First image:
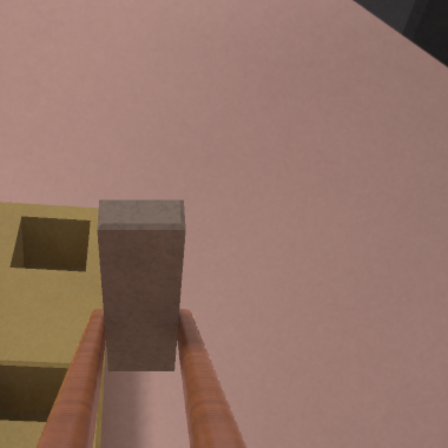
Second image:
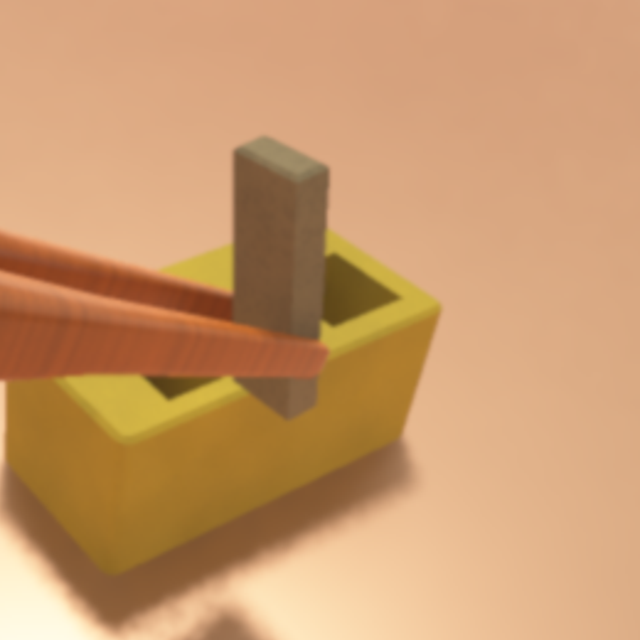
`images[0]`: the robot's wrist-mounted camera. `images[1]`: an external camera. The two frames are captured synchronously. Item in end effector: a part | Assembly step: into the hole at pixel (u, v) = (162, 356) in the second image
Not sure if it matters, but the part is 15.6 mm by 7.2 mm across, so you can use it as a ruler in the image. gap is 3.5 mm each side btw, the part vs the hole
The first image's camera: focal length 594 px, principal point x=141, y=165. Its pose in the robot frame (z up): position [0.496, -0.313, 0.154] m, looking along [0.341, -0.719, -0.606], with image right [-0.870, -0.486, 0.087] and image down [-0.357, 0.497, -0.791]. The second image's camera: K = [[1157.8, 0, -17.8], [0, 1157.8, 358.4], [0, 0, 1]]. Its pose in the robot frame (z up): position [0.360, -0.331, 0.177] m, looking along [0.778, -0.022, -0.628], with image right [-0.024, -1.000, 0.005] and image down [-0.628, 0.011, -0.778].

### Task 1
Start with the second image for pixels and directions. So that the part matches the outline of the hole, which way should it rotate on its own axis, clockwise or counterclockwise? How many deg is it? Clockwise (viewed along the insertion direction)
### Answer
0 deg

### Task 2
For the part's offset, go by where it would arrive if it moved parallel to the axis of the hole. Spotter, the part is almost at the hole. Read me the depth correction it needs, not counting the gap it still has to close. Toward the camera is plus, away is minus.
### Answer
-14 mm

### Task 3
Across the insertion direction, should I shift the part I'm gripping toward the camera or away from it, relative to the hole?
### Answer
I should shift it away from the camera.

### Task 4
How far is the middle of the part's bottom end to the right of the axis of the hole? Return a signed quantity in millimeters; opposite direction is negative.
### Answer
23
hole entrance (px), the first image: x=28, y=390
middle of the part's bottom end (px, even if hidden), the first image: x=141, y=358
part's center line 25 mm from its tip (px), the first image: x=141, y=299
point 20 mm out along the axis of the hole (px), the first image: x=25, y=338
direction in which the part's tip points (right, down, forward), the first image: [0.00, 0.72, 0.69]
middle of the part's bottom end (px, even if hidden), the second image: x=273, y=396
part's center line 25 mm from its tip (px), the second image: x=276, y=290
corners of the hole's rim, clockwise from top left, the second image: x=103, y=338, x=156, y=318, x=223, y=375, x=168, y=398
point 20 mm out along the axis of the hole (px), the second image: x=172, y=278
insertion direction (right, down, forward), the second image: [0.00, 0.78, 0.63]
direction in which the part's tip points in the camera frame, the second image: [0.13, 0.78, 0.61]
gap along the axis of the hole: 6 mm
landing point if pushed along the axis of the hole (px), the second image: x=269, y=418
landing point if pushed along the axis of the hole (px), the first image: x=139, y=372

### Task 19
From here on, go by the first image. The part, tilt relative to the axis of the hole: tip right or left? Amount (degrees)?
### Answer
5 deg right

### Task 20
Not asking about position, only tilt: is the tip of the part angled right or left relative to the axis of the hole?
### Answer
right

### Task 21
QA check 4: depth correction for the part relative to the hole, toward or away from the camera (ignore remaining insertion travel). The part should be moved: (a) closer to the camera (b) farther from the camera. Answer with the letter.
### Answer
a
